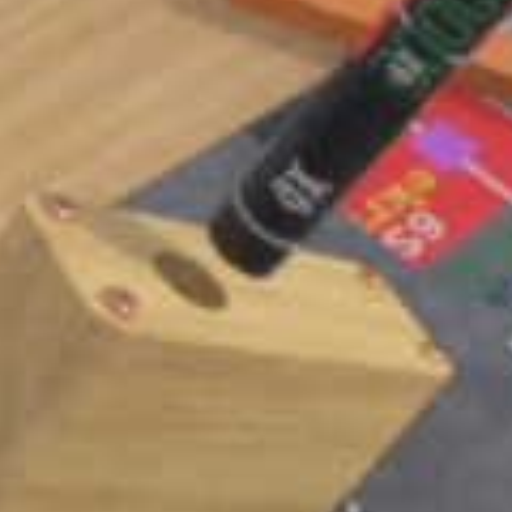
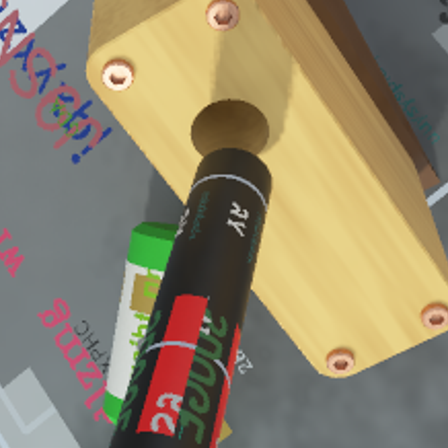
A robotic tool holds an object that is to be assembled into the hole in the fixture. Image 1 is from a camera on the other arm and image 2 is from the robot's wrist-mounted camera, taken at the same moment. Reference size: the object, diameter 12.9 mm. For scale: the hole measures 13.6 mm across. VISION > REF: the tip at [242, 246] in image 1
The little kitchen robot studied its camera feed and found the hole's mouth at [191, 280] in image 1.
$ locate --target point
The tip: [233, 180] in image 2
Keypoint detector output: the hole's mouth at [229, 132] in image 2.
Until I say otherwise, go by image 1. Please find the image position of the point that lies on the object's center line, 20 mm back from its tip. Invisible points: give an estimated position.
[319, 158]
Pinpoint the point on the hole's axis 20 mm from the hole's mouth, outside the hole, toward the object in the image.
[262, 181]
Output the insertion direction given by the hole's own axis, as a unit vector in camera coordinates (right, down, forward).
[-0.57, 0.72, 0.40]
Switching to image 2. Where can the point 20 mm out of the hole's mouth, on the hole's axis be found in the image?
[236, 201]
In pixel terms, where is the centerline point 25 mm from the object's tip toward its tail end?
[208, 277]
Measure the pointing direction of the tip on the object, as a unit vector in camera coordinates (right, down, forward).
[0.20, -0.48, 0.86]
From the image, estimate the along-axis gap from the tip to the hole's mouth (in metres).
0.009
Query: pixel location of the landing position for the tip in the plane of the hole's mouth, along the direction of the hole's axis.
[231, 149]
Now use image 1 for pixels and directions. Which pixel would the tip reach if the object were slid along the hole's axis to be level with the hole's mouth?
[209, 290]
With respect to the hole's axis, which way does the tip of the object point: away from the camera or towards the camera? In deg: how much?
11 degrees away
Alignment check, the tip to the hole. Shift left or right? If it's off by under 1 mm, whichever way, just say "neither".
Left
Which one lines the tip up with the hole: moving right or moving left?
Left
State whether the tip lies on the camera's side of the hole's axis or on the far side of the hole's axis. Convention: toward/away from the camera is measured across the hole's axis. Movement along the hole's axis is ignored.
Far side
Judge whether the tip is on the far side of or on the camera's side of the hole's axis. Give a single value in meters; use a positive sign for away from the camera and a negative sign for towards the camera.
0.001
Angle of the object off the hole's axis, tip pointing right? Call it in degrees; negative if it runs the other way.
-4
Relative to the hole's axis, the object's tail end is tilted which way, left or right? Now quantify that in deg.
4 degrees right
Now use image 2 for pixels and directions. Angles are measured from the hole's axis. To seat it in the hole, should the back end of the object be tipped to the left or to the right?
right
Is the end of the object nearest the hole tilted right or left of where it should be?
right
